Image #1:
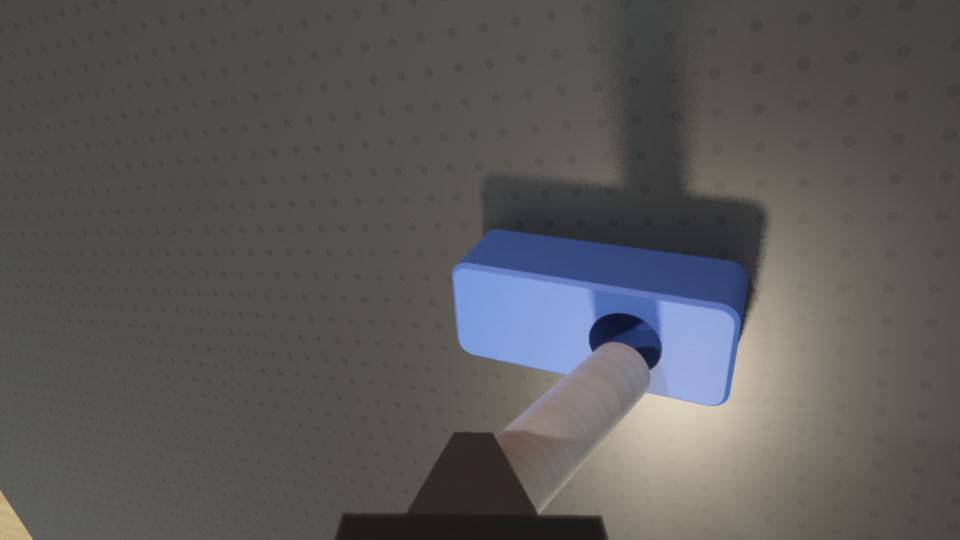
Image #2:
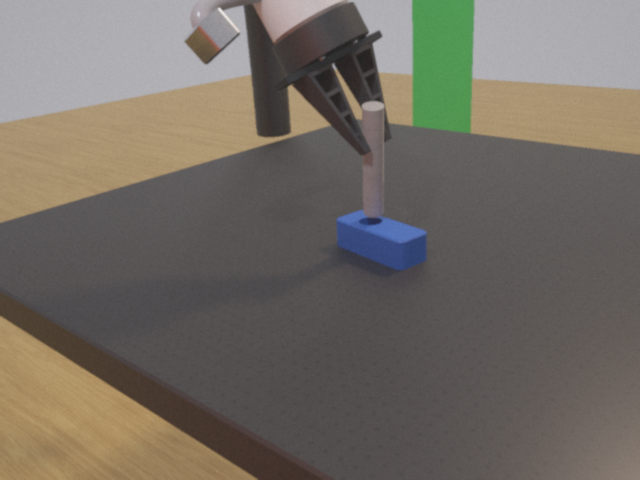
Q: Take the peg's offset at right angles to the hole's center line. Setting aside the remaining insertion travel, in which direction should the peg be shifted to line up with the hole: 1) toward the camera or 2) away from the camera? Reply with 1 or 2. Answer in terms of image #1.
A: 1
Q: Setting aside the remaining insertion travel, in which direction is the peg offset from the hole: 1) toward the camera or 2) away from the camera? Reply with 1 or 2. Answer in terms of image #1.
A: 2
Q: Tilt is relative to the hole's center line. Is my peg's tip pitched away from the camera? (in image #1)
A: Yes.
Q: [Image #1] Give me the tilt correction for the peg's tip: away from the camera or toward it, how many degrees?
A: Toward the camera, 6°
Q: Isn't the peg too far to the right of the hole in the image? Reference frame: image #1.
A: Yes
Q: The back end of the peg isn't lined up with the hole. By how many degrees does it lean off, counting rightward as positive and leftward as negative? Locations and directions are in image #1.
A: -13°
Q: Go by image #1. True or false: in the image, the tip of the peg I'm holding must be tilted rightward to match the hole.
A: False
